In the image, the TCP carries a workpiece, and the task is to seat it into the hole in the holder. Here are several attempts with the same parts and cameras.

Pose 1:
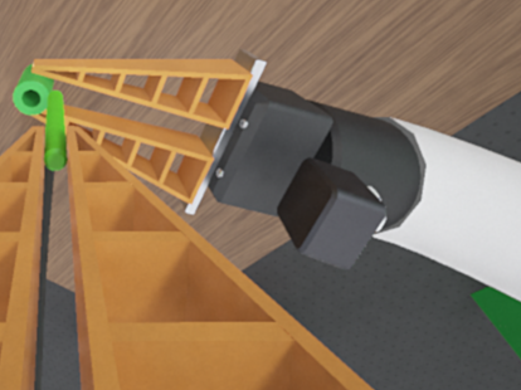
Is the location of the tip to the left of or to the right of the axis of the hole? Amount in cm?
right, 1.24 cm
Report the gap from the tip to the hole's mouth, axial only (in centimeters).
0.46 cm

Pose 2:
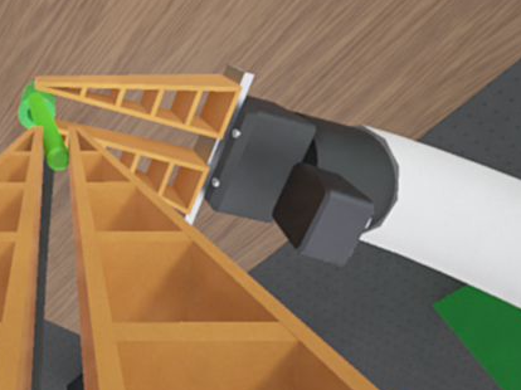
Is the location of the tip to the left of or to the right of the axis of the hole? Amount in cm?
left, 0.19 cm
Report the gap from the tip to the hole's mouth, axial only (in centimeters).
0.97 cm

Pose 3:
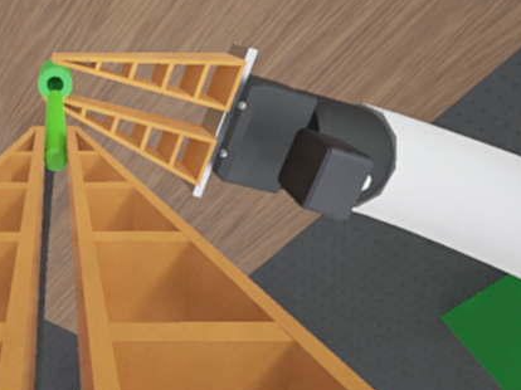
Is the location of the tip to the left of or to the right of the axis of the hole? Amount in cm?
0.00 cm
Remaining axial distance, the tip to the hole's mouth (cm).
Unclear from nearly end-on: probably 1.80 to 4.30 cm. A side view would settle it.

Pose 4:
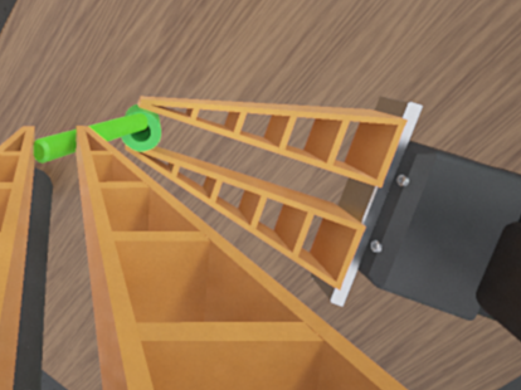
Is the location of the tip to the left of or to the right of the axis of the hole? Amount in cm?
right, 0.06 cm
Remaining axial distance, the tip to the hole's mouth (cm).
Unclear from nearly end-on: probably 0.00 to 1.80 cm. A side view would settle it.
